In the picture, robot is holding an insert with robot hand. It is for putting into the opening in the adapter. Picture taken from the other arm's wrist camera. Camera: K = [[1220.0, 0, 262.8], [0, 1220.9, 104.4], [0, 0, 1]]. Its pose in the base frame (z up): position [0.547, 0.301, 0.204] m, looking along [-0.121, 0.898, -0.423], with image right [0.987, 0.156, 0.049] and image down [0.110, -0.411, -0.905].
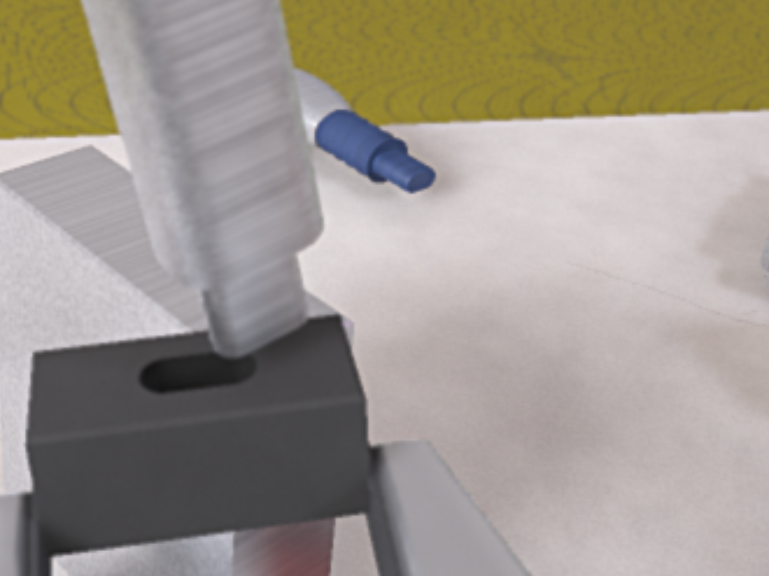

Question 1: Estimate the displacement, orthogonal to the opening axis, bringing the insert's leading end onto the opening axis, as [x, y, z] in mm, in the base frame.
[-6.9, -2.2, -0.8]
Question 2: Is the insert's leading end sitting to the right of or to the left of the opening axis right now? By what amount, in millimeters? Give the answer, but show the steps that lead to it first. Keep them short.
Tip at (262, 331), opening at (197, 371)
Gap along the axis ≈ 4.0 mm
Pushed straight in, it lands at (264, 361)
Its miss has a component of 67.5 px right
Scale that way ≈ 9.24 px/mm
Offset = 67.5 / 9.24 = 7.3 mm
Final answer: 7.3 mm right
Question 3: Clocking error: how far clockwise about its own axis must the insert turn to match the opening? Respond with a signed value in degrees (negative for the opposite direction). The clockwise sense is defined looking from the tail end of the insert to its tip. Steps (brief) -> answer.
Across its tip, its midline runs from (219, 353) to (304, 309)
Matched to the opening, that would run from (214, 342) to (310, 319)
So it's rolled about 22° counterclockwise
Final answer: +22
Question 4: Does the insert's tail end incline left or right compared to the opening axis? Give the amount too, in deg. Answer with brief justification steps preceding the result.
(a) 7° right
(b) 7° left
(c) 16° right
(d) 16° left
Tip at (262, 331)
30 mm back along its center line: (203, 87)
If it were straight, that would be at (242, 77)
The difference has a component of 40.9 px left
At about 10.4 px/mm, that's 40.9 / 10.4 = 3.9 mm
Its tail end leans asin(3.9 / 30) = 7° that way, so its tip points right
Final answer: b
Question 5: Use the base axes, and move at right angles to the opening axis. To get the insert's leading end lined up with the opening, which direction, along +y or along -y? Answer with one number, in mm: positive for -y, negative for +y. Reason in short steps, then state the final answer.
Move right ≈ -7.3 mm, along [0.97, 0.23, 0.11]
Move to the far side ≈ -0.6 mm, along [-0.24, 0.97, 0.01]
y: -7.3 × 0.23 + -0.6 × 0.97 = -2.3 mm
Final answer: +2.3
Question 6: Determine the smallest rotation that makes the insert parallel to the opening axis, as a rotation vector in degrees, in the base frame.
[-4, 7, 0]
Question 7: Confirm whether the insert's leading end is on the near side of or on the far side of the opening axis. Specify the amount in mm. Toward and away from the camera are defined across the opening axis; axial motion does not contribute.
0.6 mm to the far side
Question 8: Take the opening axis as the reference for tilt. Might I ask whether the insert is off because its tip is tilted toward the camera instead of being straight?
No
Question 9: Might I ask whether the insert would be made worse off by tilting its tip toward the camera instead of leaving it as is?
No
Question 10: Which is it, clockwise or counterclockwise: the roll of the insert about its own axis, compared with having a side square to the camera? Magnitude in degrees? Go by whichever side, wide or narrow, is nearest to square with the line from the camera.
20° counterclockwise
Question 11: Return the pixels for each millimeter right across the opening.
9.3
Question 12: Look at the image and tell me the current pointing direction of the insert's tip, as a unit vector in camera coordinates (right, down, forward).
[0.19, 0.86, 0.47]
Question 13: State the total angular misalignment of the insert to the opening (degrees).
8
